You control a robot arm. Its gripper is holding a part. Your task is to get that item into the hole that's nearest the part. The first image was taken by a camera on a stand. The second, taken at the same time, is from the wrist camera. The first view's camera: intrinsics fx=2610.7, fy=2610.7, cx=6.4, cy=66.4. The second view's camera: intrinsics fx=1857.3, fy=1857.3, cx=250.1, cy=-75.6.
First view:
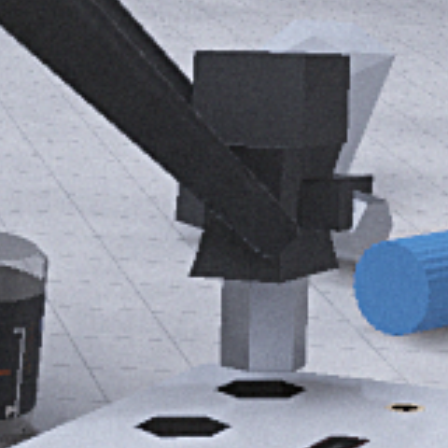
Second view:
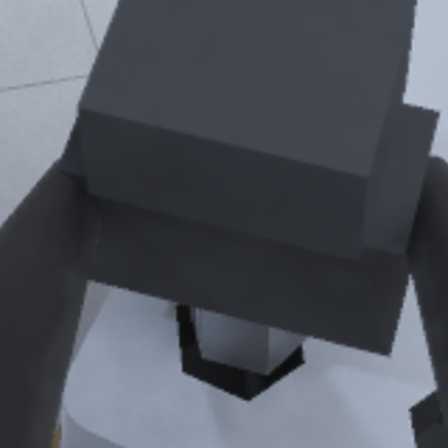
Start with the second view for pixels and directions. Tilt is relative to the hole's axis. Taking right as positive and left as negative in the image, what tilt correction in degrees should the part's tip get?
-6°

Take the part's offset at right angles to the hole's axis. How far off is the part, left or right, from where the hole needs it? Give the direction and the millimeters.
0.7 mm right

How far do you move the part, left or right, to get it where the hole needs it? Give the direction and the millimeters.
0.7 mm left

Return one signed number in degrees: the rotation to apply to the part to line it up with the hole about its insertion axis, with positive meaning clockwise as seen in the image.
7

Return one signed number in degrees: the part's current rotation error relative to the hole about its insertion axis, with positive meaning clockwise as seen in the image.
-7
